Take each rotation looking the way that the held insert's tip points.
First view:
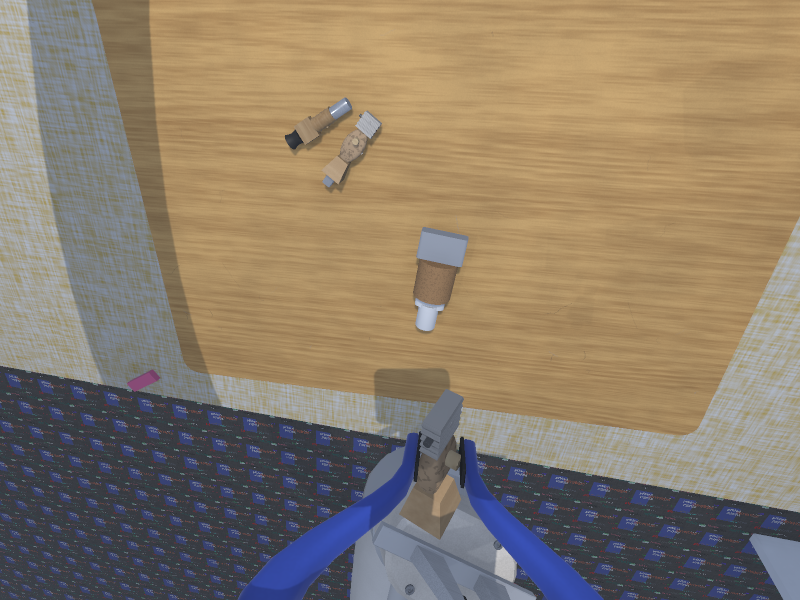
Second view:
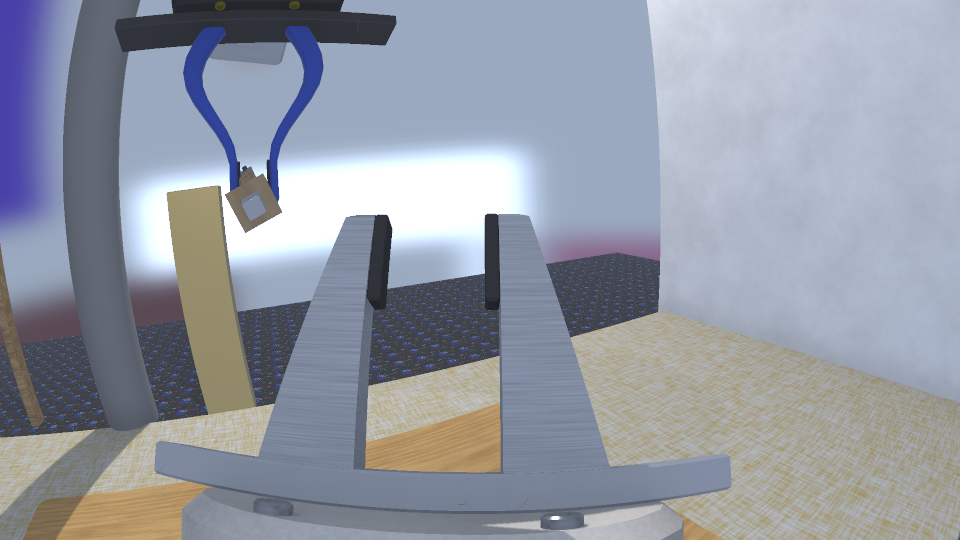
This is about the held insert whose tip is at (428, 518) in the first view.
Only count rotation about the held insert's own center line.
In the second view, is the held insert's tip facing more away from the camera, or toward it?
toward

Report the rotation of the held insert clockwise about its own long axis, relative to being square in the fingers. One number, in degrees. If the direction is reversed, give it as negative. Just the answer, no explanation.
24

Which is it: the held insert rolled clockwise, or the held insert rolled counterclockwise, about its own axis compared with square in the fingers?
clockwise
